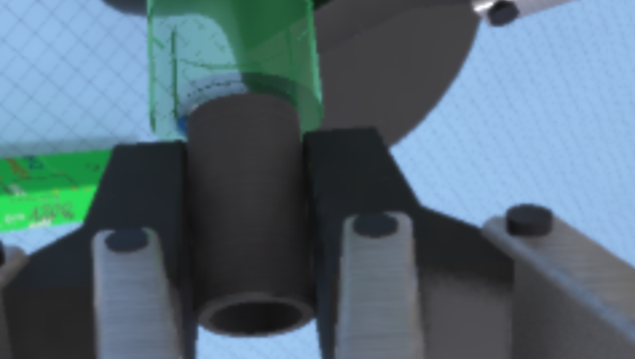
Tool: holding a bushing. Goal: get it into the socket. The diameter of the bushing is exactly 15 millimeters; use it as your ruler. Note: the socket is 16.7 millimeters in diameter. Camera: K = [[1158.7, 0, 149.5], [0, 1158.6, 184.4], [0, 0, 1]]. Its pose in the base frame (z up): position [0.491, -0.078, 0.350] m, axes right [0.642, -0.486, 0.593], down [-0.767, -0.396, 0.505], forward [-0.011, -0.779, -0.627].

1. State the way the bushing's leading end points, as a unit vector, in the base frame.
[0.66, 0.01, -0.75]

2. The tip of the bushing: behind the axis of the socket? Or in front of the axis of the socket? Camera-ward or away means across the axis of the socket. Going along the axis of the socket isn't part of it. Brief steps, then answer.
Leading end at x=242, y=122, socket at x=235, y=119
Gap along the axis ≈ 2.9 mm
Pushed straight in, it lands at x=241, y=104
Its miss has a component of 14.4 px toward the viewer
Scale that way ≈ 3.83 px/mm
Offset = 14.4 / 3.83 = 3.8 mm
Answer: In front

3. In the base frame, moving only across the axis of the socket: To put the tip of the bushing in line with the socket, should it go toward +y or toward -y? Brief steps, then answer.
Move to the right ≈ -0.9 mm, along [0.69, -0.40, 0.61]
Move away from the viewer ≈ 3.8 mm, along [-0.30, -0.92, -0.26]
y: -0.9 × -0.4 + 3.8 × -0.92 = -3.1 mm
Answer: -y

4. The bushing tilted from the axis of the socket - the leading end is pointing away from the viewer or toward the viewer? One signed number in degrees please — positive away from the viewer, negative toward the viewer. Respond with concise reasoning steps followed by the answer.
If it were straight, the bushing would be seen about 60° from end-on
It's seen about 60° from end-on
Its tail end leans 60 - 60 = 0°
Answer: 0

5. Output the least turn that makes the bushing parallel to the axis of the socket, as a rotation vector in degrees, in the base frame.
[0, 0, 0]
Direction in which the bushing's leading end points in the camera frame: [-0.02, -0.89, 0.46]
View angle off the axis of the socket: 59 degrees
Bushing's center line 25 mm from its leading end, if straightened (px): x=254, y=299
